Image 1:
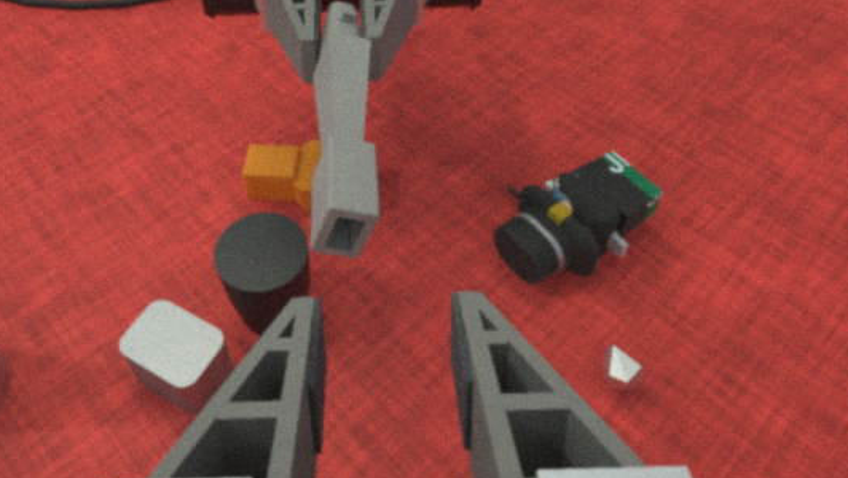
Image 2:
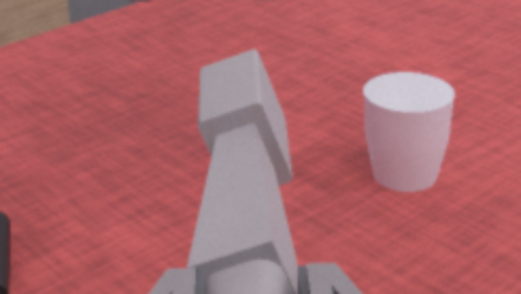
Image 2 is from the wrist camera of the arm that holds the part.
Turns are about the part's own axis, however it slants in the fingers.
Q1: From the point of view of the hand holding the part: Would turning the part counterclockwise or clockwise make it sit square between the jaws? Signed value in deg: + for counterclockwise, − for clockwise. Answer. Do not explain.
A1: -19
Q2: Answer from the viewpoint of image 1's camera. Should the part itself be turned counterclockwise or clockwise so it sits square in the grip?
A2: Counterclockwise
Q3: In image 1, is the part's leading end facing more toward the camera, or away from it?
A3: Toward
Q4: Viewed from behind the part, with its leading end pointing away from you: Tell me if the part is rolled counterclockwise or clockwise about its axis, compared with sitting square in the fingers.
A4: Counterclockwise
